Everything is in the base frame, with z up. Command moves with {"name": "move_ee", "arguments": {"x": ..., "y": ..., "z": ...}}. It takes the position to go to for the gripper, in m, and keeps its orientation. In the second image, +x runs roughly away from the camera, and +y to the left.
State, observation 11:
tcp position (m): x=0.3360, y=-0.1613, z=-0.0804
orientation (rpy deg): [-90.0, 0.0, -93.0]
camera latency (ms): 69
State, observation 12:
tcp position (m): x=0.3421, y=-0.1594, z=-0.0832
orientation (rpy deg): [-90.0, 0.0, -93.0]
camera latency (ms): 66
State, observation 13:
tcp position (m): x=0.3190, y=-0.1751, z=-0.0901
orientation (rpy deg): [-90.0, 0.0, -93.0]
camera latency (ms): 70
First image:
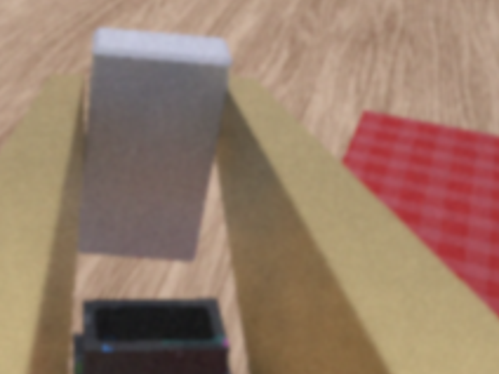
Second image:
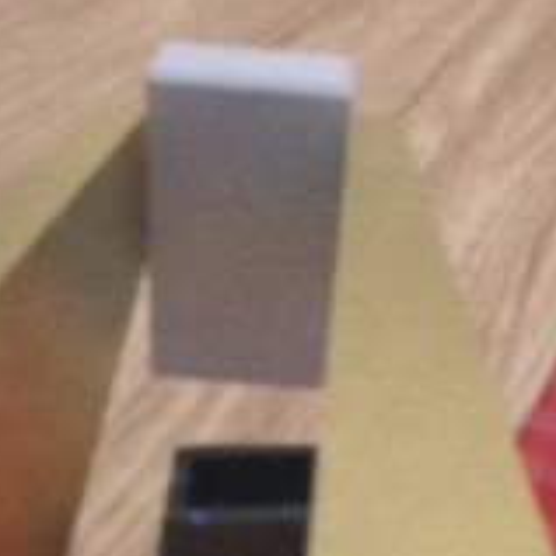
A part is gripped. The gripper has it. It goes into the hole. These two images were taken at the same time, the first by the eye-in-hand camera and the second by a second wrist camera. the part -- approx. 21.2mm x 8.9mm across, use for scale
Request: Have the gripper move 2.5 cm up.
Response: {"name": "move_ee", "arguments": {"x": 0.3190, "y": -0.1751, "z": -0.0651}}
